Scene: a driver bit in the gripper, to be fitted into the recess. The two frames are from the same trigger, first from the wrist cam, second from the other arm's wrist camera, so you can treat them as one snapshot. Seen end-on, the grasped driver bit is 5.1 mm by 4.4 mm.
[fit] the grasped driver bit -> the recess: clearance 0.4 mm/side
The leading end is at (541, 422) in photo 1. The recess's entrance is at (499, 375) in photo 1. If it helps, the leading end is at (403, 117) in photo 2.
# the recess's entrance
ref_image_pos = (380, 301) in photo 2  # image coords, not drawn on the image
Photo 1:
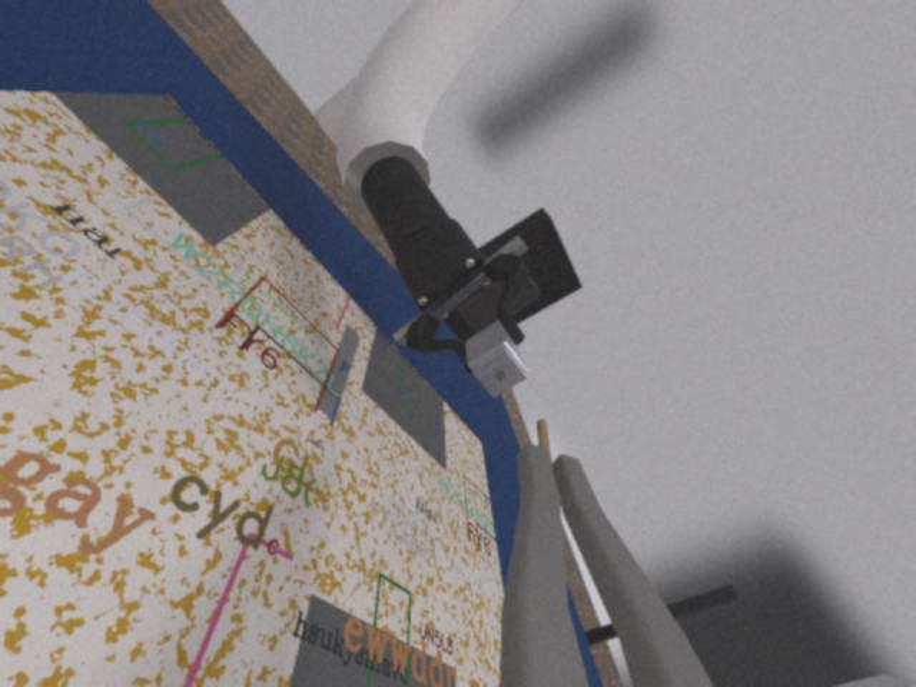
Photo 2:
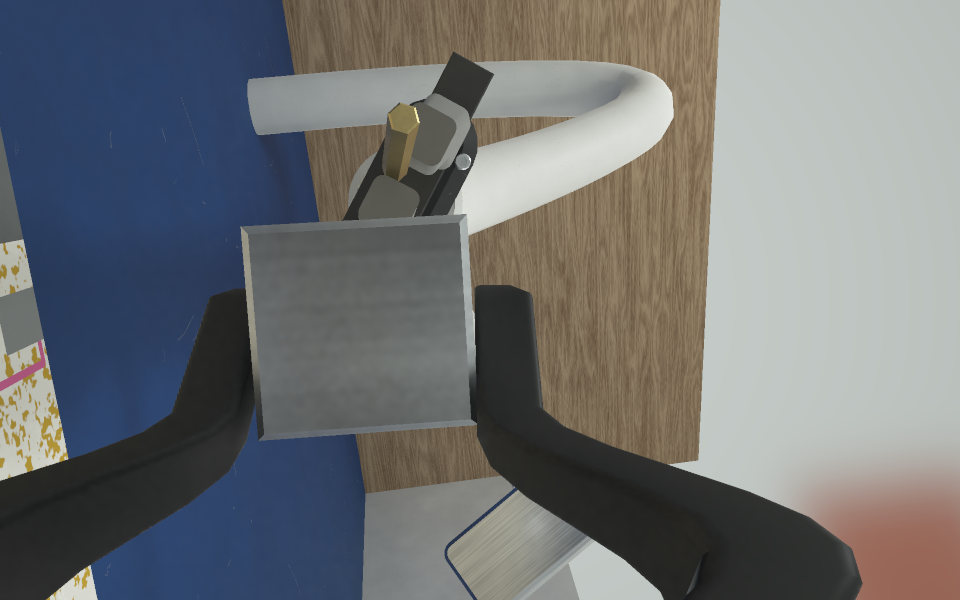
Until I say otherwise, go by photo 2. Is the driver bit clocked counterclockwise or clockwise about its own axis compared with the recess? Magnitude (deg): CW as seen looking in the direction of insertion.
counterclockwise, 19°
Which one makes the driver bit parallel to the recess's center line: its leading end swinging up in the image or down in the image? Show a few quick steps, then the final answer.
Leading end at (403, 117)
30 mm back along its center line: (395, 163)
If it were straight, that would be at (408, 141)
The difference has a component of 22.6 px down in the image
At about 5.31 px/mm, that's 22.6 / 5.31 = 4.3 mm
Its rear end leans asin(4.3 / 30) = 8° that way, so its leading end points up in the image
Answer: down
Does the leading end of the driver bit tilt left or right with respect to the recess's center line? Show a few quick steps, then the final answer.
Leading end at (403, 117)
30 mm back along its center line: (395, 163)
If it were straight, that would be at (408, 141)
The difference has a component of 12.8 px left
At about 5.27 px/mm, that's 12.8 / 5.27 = 2.4 mm
Its rear end leans asin(2.4 / 30) = 5° that way, so its leading end points right
Answer: right
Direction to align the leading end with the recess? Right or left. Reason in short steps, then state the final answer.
Leading end at (403, 117), recess at (380, 301)
Gap along the axis ≈ 12.0 mm
Pushed straight in, it lands at (401, 104)
Its miss has a component of 22.3 px right
Scale that way ≈ 7.25 px/mm
Offset = 22.3 / 7.25 = 3.1 mm
Answer: left
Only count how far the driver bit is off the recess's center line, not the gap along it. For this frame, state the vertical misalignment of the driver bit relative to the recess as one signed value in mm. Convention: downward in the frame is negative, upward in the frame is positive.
+27.1 mm
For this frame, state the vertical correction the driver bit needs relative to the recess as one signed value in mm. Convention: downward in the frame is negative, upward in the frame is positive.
-27.1 mm
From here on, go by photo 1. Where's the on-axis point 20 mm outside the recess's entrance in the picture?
(505, 400)
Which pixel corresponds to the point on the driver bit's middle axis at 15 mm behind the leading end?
(543, 443)
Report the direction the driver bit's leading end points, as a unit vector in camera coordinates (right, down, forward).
[0.13, -0.41, 0.90]
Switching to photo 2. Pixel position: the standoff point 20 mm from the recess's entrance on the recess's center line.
(387, 291)
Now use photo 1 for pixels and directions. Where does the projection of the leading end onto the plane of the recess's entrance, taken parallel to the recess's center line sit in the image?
(536, 407)
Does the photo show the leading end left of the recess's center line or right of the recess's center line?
right
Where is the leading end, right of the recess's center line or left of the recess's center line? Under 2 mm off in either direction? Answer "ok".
right
